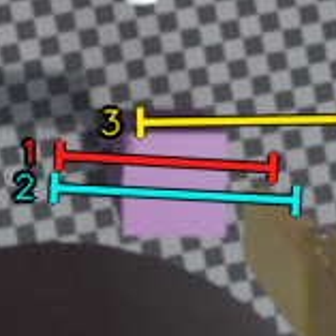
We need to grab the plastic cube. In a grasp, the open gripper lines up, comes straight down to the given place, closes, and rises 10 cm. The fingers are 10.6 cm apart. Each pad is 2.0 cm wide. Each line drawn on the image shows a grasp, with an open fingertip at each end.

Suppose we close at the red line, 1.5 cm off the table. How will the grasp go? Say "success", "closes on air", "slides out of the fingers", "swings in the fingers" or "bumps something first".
success
